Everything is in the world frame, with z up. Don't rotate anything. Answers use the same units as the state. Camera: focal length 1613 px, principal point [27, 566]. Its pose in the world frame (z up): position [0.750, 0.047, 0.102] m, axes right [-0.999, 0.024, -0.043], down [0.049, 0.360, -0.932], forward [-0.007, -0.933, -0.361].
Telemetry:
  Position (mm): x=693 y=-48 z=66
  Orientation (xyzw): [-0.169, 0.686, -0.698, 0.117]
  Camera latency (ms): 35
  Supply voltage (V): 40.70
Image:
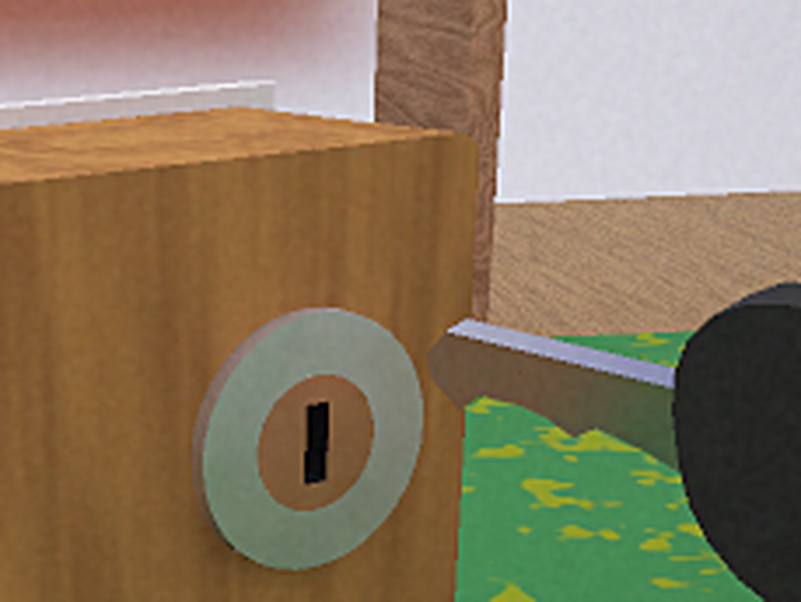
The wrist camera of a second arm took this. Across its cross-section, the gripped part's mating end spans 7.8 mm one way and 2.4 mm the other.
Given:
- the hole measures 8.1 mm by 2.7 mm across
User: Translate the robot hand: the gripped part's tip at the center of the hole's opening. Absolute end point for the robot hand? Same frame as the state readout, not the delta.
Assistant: x=700 y=-66 z=54
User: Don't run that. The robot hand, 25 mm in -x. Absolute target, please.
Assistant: x=668 y=-48 z=66
